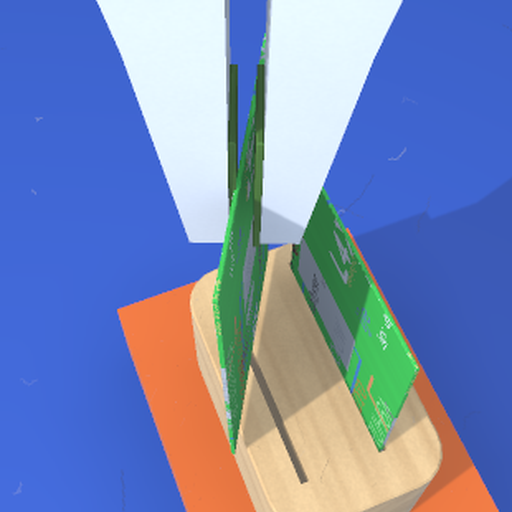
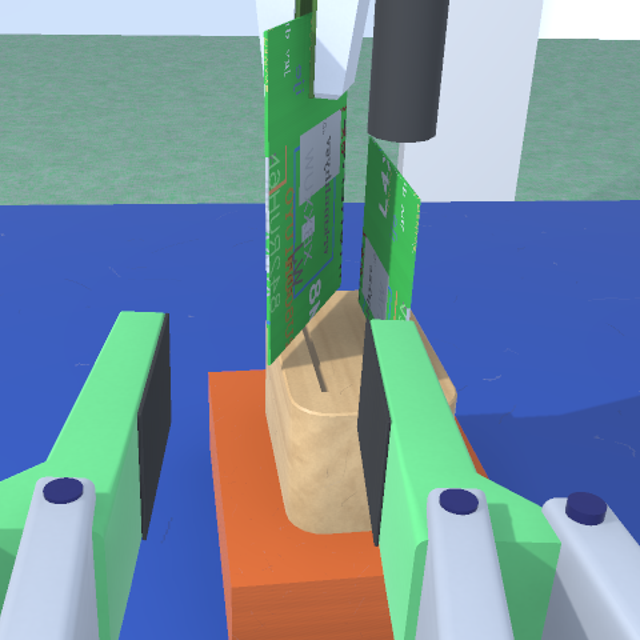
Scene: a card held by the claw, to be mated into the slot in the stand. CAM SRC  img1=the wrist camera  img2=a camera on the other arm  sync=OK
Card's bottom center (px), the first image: (250,348)
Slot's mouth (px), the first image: (260,378)
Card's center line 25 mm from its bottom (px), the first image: (249,306)
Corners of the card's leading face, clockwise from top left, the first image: (264,258), (267,259), (235,448), (232,447)
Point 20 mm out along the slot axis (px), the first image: (261,347)
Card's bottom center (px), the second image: (307,322)
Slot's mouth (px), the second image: (309,341)
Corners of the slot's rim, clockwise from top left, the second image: (292,300), (299,300), (329,391), (321,391)
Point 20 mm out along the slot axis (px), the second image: (311,277)
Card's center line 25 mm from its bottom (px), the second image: (308,243)
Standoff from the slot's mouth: 2 mm
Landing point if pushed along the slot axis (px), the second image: (306,329)
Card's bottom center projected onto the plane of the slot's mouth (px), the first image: (250,351)
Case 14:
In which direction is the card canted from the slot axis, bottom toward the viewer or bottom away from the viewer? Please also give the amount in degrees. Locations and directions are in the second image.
1° away
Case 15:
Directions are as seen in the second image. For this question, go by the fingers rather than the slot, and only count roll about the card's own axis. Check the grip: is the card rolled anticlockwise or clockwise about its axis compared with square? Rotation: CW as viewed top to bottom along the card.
Clockwise
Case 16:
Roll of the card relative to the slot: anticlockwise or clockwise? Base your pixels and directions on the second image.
Clockwise
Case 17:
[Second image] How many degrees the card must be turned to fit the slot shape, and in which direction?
31° counterclockwise
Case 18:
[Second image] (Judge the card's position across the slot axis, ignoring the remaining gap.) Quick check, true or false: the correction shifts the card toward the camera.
True
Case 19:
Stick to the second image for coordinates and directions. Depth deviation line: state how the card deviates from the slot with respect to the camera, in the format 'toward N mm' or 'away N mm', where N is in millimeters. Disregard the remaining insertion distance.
away 8 mm
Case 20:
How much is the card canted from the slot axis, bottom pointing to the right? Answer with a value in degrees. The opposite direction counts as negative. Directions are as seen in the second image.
1
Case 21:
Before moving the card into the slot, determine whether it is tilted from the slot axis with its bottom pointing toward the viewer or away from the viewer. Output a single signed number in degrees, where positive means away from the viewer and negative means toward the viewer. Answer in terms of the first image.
1
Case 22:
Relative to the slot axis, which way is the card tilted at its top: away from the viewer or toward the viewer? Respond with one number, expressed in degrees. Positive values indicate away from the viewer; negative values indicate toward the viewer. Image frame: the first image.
-1
